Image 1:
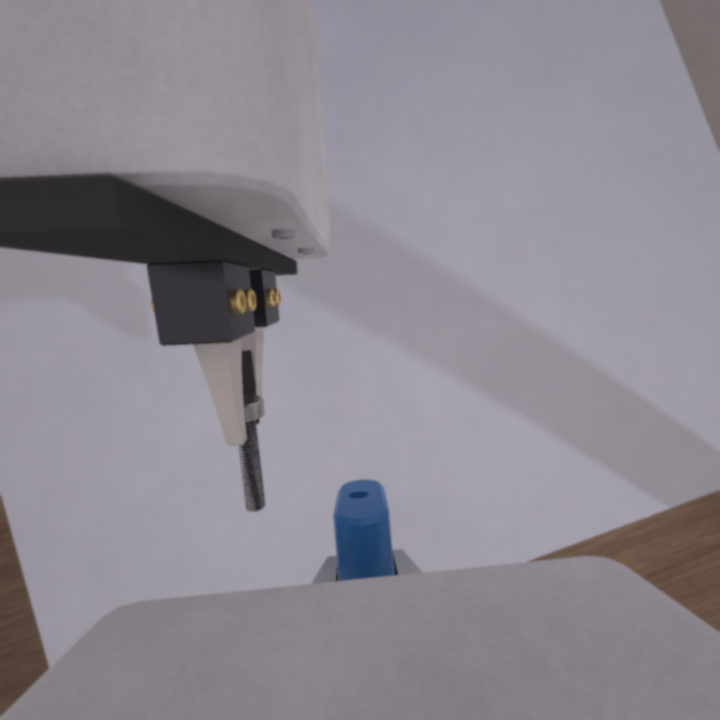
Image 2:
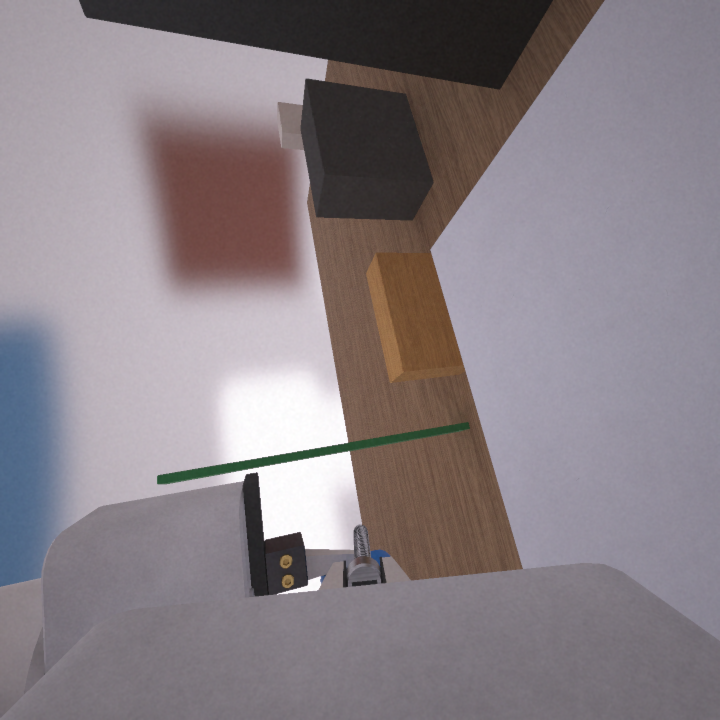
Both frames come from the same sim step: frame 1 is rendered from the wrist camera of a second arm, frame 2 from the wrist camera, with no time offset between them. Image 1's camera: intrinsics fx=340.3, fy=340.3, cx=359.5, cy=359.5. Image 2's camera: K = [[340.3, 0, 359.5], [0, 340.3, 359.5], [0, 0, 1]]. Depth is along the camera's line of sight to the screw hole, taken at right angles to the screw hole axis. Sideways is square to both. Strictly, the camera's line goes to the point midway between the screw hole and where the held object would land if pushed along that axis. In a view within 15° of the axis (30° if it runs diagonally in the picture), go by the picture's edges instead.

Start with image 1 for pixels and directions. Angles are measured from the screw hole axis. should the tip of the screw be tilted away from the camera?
no

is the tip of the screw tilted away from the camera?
yes

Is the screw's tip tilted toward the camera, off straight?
No.

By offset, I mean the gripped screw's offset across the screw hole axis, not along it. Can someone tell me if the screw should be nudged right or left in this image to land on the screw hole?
It should be nudged right.

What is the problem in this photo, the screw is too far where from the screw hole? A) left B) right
A

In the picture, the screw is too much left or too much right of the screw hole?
Too much left

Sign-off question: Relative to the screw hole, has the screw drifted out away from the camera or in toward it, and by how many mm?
In toward the camera, 0.8 mm
